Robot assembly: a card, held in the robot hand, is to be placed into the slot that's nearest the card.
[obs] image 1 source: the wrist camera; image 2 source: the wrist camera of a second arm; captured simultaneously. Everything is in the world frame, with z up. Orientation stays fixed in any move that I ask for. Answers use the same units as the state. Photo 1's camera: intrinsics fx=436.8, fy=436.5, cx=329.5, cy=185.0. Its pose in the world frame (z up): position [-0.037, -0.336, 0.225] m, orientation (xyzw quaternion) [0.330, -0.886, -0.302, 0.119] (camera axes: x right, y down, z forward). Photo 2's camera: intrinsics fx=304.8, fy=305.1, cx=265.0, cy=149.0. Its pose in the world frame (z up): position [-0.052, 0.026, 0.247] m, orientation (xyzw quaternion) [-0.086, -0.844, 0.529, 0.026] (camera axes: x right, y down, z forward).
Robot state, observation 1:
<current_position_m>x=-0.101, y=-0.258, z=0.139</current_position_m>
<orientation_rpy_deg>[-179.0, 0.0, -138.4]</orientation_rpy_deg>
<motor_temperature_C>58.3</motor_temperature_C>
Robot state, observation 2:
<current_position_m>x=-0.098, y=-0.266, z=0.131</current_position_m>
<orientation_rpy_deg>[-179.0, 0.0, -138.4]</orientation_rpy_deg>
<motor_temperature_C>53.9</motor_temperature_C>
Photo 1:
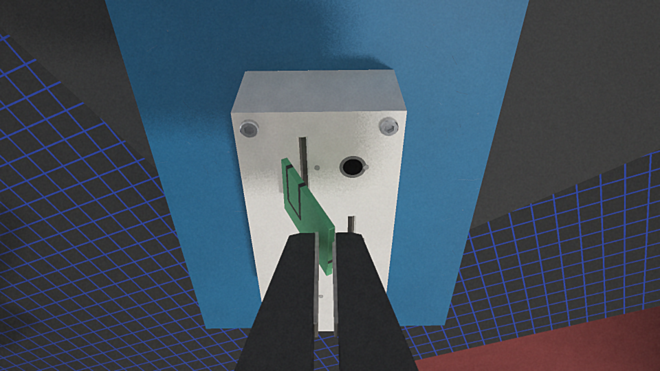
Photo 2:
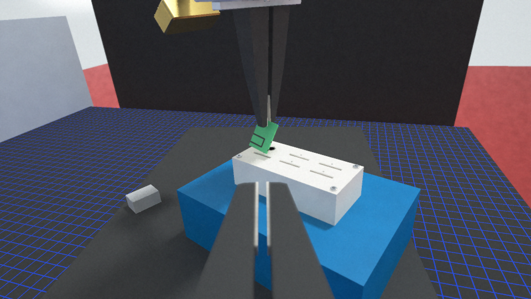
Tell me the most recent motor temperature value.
53.9 C
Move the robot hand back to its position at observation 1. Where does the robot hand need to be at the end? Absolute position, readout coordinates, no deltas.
x=-0.101, y=-0.258, z=0.139
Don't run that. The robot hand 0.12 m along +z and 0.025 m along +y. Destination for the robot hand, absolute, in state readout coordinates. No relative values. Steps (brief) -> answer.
Now at x=-0.098, y=-0.266, z=0.131
Move by x=0.000, y=0.025, z=0.120
x: -0.098 + 0.000 = -0.098
y: -0.266 + 0.025 = -0.241
z: 0.131 + 0.120 = 0.251
=> x=-0.098, y=-0.241, z=0.251
